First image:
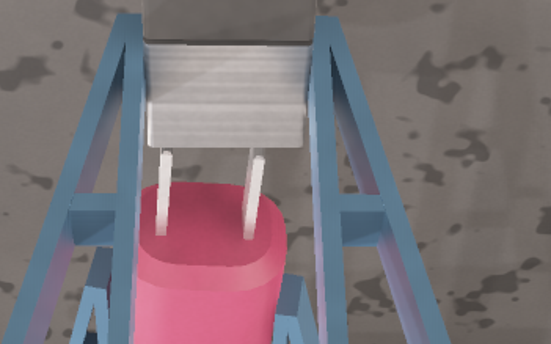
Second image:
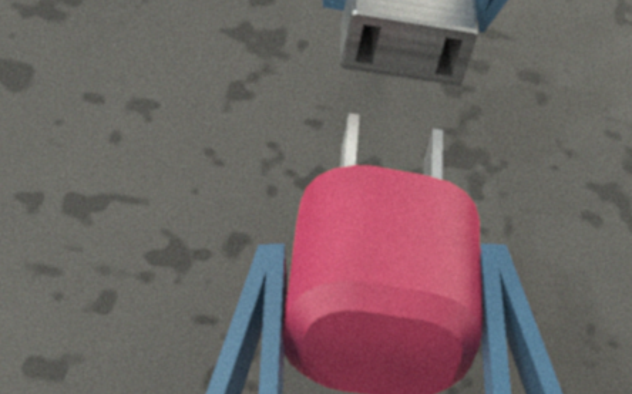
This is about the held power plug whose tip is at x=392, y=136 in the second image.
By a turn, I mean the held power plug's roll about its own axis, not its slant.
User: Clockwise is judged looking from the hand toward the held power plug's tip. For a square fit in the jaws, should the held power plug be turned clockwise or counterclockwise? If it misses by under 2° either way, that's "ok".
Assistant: Counterclockwise

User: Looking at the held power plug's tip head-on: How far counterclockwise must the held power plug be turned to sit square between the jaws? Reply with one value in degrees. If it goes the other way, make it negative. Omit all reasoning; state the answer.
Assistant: -10.3

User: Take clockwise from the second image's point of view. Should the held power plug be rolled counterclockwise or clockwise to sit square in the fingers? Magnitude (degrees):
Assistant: Counterclockwise, 10.3°

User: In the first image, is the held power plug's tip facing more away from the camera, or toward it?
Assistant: Toward
